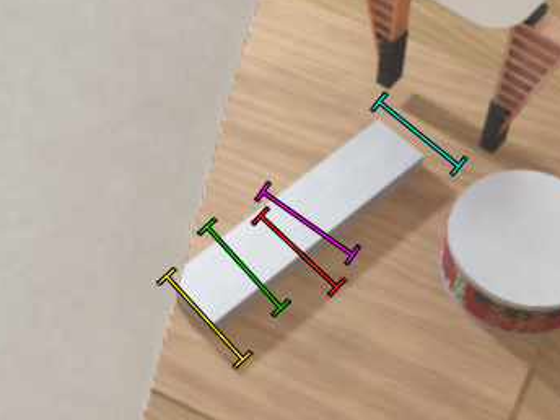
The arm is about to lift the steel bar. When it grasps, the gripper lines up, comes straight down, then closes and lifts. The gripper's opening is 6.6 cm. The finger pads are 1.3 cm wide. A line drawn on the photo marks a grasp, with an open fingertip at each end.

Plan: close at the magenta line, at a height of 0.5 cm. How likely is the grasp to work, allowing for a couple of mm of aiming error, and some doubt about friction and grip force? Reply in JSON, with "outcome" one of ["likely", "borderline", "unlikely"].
{"outcome": "likely"}
